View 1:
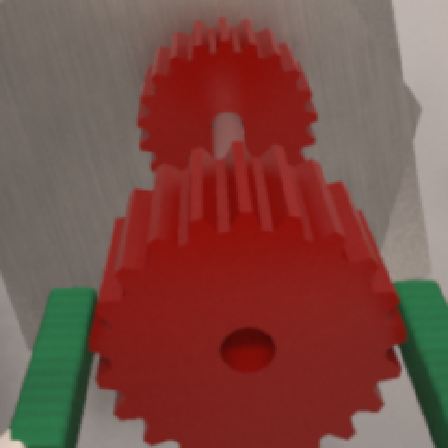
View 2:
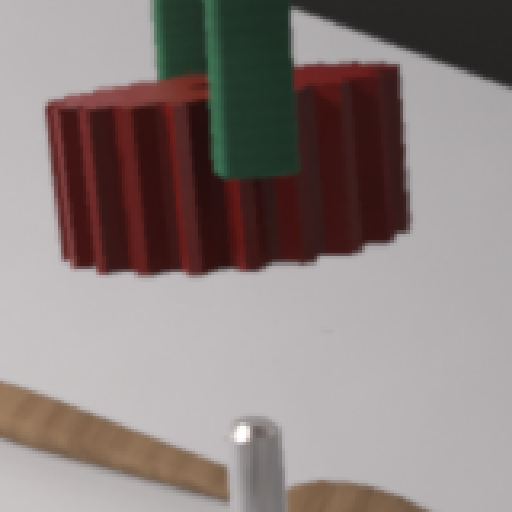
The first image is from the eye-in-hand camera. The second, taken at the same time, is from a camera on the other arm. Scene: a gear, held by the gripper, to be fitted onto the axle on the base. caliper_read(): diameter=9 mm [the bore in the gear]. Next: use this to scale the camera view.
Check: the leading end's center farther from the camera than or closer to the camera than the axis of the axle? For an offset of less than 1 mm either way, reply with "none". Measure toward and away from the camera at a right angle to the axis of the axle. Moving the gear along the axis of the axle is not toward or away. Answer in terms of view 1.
none
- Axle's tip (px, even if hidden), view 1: (232, 185)
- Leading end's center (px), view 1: (239, 260)
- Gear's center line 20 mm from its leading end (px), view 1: (246, 336)
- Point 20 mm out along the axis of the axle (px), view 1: (237, 235)
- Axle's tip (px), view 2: (251, 421)
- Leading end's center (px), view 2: (233, 239)
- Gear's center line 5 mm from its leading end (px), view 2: (230, 206)
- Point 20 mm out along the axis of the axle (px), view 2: (239, 293)
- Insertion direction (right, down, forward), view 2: [0.12, 0.97, 0.19]
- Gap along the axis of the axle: 28.2 mm
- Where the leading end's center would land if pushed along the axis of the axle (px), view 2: (250, 421)
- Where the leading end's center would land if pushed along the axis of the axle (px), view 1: (232, 184)

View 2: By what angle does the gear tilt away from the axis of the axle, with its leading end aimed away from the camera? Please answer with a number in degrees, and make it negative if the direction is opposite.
0
